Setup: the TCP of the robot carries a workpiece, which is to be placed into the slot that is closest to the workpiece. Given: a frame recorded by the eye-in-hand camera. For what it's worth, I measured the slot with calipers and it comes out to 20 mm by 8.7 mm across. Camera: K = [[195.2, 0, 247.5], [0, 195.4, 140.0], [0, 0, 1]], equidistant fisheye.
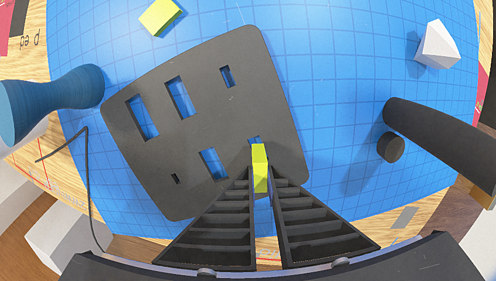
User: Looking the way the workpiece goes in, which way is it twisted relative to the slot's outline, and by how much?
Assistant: Clockwise, 19.9°
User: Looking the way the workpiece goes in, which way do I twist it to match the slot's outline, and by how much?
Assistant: Counterclockwise, 19.9°
